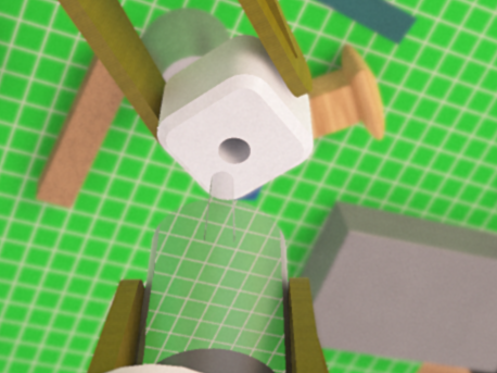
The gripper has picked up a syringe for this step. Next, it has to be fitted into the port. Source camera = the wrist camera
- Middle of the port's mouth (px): (234, 150)
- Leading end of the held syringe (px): (222, 180)
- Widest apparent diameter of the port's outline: 33 px
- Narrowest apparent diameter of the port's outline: 26 px
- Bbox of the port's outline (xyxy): [217, 137, 250, 164]
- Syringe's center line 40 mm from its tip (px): (214, 345)
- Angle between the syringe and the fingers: 15°
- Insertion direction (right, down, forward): [-0.01, -0.55, 0.83]
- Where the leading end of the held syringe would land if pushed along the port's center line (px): (223, 155)
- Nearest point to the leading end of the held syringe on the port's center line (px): (233, 175)
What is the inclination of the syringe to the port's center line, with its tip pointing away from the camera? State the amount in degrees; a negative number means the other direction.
0
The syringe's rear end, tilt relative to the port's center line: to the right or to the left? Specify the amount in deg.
0°
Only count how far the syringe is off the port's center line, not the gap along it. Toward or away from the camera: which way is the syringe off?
Away from the camera
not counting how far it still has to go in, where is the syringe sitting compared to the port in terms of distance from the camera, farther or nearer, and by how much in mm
farther, 1.3 mm
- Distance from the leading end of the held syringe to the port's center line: 2.5 mm
